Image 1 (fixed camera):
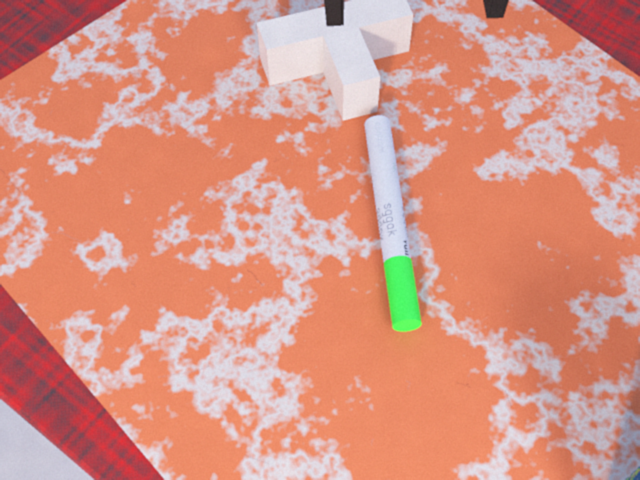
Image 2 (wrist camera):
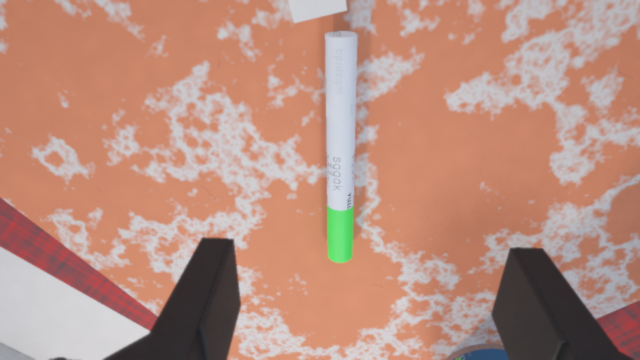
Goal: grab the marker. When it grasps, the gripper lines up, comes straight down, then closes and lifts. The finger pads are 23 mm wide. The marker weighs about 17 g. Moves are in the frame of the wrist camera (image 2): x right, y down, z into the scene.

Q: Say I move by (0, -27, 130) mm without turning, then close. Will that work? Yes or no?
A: No

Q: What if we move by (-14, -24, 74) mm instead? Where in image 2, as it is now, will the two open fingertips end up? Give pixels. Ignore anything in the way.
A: (238, 180) and (396, 185)

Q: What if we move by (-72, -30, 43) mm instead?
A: (61, 163) and (249, 168)

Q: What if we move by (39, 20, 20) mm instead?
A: (377, 324) and (601, 332)
